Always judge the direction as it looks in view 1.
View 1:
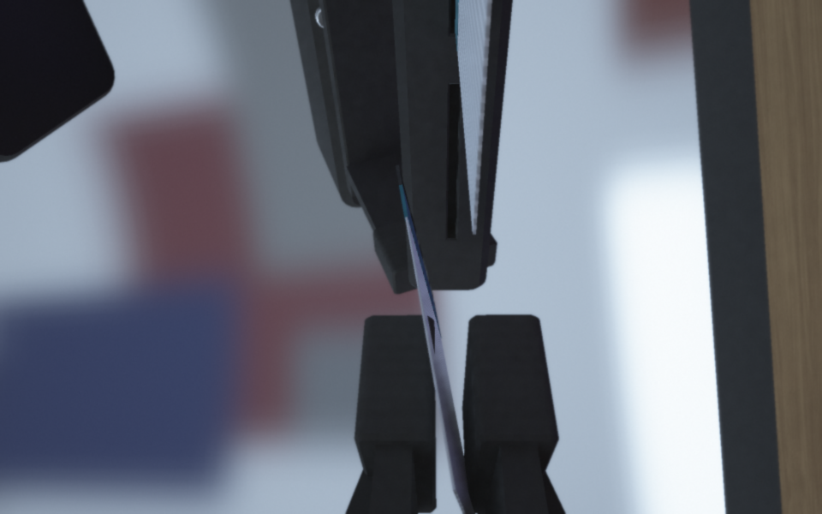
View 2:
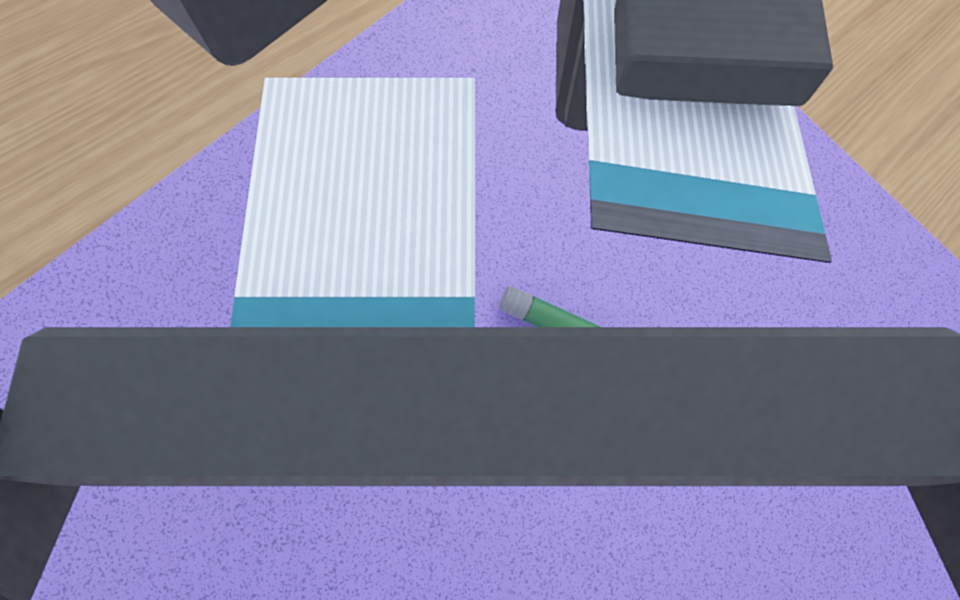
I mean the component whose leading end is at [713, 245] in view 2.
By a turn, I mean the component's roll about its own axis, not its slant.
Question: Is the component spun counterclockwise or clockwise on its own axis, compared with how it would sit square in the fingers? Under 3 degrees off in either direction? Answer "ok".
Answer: counterclockwise
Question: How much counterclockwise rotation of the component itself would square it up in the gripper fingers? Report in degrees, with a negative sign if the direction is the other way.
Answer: -8.5
